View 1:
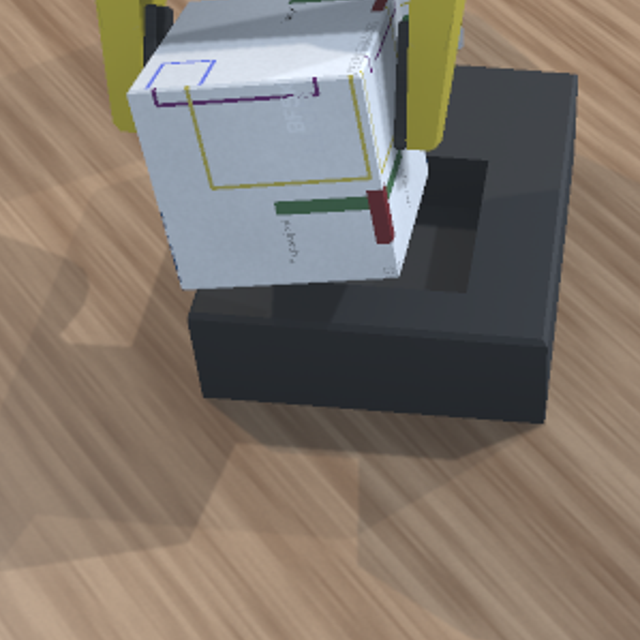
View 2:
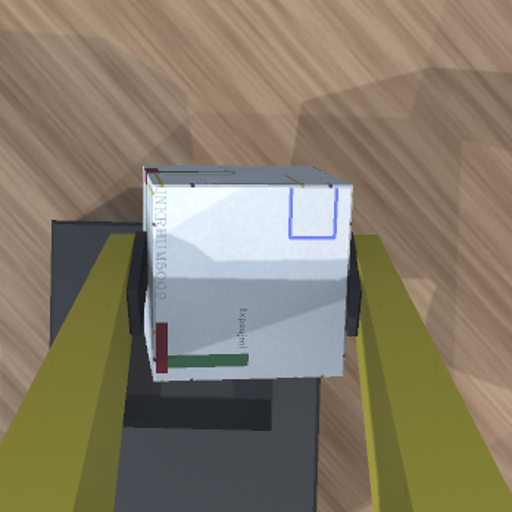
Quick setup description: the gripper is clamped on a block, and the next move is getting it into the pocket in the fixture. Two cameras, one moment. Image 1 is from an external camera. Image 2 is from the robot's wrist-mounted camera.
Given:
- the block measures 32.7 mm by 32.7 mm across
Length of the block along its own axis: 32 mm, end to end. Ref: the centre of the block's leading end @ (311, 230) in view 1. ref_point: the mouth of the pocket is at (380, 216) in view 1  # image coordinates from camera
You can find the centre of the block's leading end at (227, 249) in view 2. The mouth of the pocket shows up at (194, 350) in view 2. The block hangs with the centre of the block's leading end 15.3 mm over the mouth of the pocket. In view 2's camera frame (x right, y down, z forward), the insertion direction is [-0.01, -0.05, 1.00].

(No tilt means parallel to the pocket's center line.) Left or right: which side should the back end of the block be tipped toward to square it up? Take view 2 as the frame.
Left
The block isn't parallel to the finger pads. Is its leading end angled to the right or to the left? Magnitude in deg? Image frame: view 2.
left, 9°
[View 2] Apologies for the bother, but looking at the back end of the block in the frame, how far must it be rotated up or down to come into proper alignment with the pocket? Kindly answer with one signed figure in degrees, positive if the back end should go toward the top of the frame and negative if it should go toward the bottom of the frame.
+13°
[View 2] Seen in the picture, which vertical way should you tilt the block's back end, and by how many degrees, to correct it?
Up, 13°
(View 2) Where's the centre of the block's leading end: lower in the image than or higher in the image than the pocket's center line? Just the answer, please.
higher
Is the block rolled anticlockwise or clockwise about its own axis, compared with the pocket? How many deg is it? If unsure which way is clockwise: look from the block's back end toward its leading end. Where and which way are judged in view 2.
anticlockwise, 1°
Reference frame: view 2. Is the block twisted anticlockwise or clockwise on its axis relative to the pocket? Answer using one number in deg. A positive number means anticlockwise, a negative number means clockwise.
1
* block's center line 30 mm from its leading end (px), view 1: (271, 50)
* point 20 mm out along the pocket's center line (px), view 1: (373, 124)
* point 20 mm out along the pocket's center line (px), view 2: (189, 356)
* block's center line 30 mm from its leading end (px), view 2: (250, 281)
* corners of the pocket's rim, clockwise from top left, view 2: (116, 268), (276, 272), (271, 430), (113, 427)
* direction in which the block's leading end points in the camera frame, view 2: [-0.15, -0.26, 0.95]
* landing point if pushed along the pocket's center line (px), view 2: (228, 252)
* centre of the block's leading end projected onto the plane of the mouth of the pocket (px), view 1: (319, 299)
